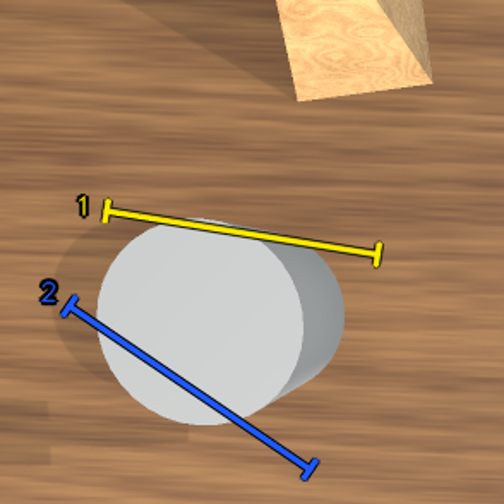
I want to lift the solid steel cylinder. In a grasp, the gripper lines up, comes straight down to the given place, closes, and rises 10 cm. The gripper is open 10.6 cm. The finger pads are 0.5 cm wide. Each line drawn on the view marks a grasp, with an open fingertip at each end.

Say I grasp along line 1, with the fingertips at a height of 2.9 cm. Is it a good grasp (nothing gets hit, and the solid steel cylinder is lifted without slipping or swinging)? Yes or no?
No
